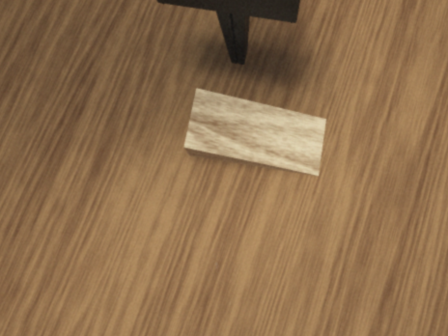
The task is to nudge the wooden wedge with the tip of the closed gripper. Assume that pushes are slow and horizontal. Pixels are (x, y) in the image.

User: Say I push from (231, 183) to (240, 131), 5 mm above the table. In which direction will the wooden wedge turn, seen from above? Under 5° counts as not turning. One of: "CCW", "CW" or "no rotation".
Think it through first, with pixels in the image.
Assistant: In the image, it goes mostly up.
The center of mass is at (240, 131).
The push's line passes through the center of mass.
Pushing up, through the center of mass, slides it with almost no turn.
Answer: no rotation
